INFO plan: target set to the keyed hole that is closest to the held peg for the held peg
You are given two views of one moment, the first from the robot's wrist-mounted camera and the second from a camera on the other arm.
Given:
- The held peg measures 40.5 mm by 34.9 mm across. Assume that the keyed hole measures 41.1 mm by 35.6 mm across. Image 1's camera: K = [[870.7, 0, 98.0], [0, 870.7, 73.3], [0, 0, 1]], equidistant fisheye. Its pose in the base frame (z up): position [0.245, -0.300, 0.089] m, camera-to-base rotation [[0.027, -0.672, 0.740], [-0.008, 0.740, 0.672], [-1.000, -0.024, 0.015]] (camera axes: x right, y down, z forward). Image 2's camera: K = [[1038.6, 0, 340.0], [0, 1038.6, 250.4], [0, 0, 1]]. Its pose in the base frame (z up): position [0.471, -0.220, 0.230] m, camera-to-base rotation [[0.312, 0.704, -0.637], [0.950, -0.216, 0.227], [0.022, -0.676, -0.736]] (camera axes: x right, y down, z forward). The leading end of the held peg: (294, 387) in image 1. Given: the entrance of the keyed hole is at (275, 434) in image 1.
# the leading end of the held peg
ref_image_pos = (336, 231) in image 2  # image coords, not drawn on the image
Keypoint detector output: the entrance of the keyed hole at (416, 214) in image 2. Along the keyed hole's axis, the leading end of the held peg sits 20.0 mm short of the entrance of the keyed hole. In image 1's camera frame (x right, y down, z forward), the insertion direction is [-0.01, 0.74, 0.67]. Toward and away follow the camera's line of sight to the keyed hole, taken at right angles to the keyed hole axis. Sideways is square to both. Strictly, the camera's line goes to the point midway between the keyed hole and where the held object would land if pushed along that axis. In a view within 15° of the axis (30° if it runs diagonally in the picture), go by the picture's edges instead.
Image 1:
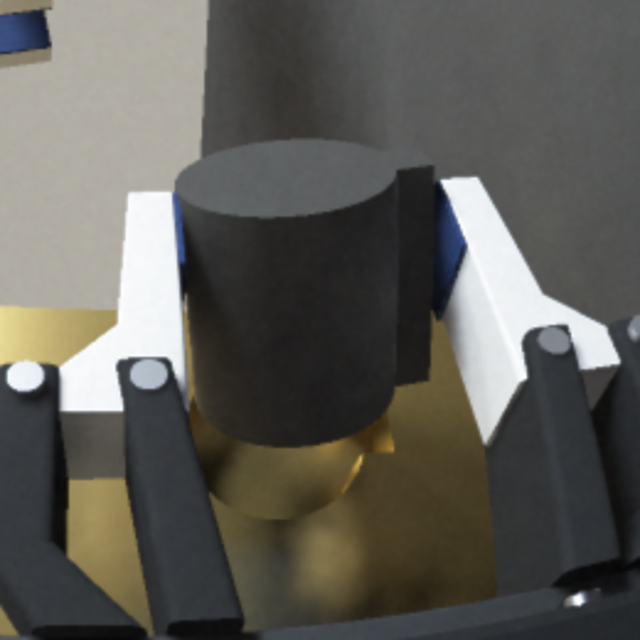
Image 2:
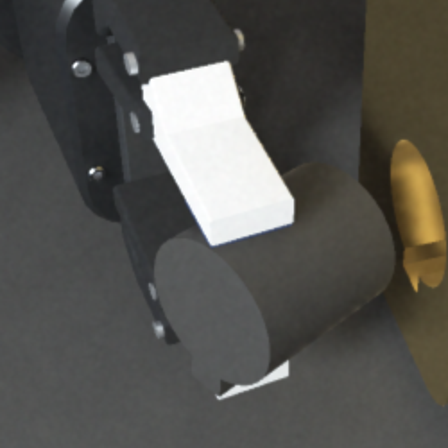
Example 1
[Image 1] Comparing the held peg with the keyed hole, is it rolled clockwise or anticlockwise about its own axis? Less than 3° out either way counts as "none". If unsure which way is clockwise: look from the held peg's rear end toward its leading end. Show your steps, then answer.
Across its leading end, its midline runs from (178, 401) to (406, 370)
Matched to the keyed hole, that would run from (178, 399) to (407, 371)
So it's rolled about 1° anticlockwise
Answer: none
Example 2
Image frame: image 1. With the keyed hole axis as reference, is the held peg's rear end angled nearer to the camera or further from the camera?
Further
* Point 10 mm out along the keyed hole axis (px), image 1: (284, 412)
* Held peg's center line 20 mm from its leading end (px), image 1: (291, 286)
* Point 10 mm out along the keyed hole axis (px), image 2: (376, 222)
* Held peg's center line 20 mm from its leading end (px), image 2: (276, 270)
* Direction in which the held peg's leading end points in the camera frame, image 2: [0.66, -0.44, 0.61]
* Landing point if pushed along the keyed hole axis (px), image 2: (416, 213)
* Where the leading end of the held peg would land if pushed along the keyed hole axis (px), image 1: (274, 434)
